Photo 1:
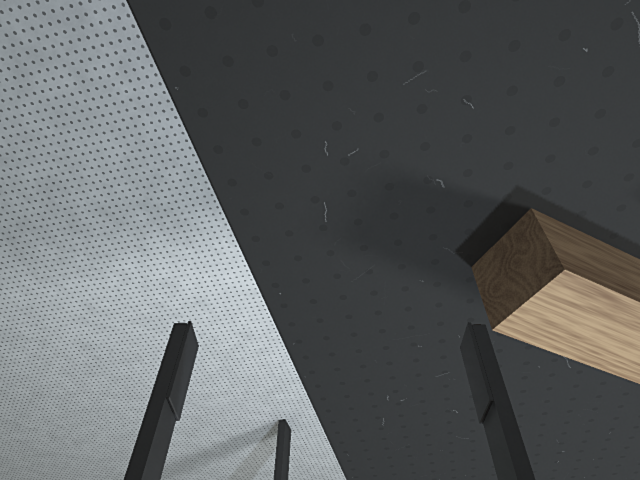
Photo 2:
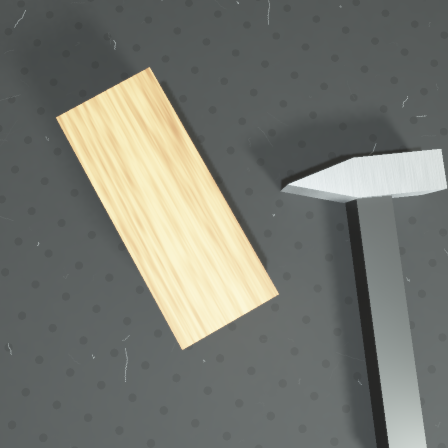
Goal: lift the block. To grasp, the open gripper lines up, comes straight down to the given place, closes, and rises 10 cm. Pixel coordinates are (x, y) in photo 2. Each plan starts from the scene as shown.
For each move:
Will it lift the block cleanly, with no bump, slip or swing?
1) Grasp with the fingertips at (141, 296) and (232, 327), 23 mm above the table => No
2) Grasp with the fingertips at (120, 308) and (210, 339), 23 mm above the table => No
